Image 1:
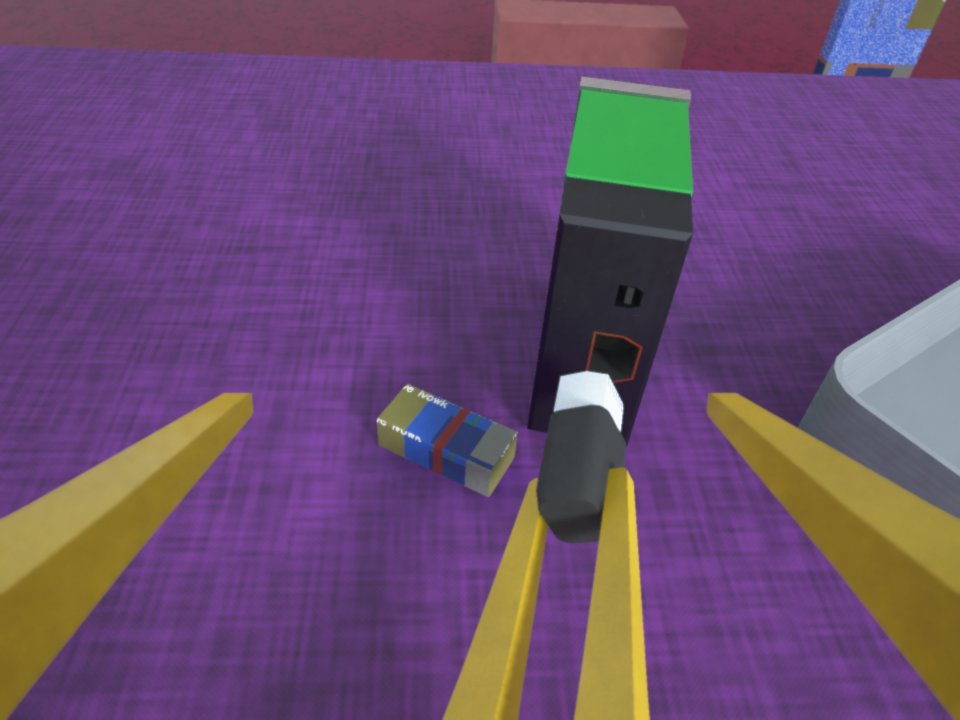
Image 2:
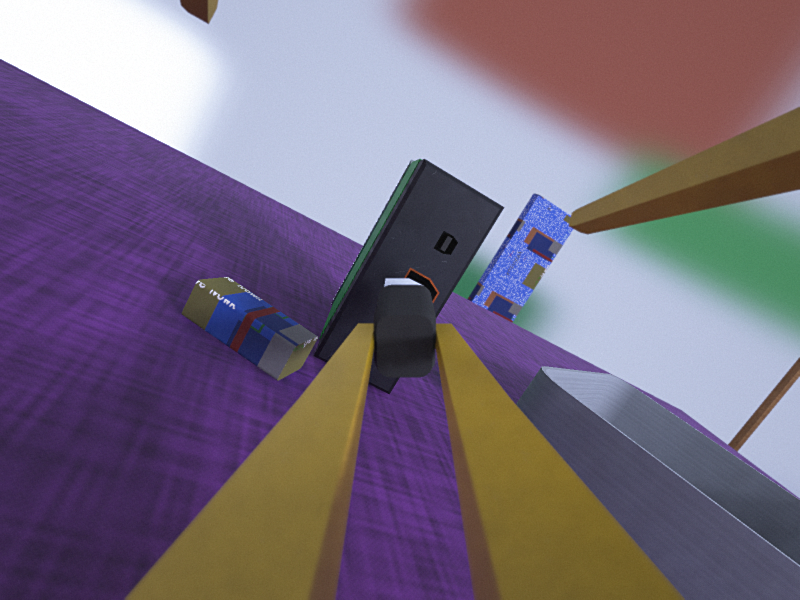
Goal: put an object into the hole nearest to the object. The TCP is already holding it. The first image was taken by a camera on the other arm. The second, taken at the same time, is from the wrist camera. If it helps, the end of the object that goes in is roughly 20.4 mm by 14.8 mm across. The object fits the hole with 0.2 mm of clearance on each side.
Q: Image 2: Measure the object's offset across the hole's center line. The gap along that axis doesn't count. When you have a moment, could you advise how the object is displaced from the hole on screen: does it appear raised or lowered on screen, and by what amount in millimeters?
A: Raised, 2.7 mm
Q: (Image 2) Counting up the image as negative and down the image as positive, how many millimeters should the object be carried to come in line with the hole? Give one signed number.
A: +2.7 mm
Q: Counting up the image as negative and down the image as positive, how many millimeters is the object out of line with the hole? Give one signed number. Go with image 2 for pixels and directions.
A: -2.7 mm
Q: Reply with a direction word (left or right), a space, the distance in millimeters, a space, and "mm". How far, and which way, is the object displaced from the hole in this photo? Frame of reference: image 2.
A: left 4.7 mm
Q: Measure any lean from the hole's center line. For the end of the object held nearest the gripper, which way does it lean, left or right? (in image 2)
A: left
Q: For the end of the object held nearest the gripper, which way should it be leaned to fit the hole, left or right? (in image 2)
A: right
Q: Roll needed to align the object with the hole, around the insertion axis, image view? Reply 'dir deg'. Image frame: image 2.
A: cw 30
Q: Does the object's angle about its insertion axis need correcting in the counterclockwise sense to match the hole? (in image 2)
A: No.
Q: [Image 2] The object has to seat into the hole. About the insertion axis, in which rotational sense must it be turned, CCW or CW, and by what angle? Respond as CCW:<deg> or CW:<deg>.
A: CW:30
